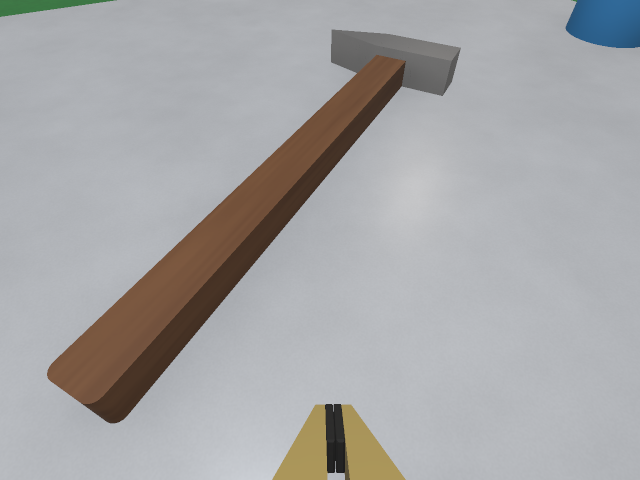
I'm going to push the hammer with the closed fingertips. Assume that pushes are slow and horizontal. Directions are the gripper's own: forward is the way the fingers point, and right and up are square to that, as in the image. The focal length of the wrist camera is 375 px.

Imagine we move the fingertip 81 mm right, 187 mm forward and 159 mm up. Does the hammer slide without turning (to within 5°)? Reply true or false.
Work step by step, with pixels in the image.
The push goes from (333, 417) to (437, 52).
In the image, it goes mostly up.
The center of mass is at (388, 73). Projected to the push's height, it's at (387, 82).
The push's line passes right of the center of mass.
Pushing up, right of the center of mass, turns it counterclockwise.
Answer: false

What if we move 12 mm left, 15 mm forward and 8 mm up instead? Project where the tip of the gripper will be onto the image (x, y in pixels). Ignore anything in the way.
(293, 365)
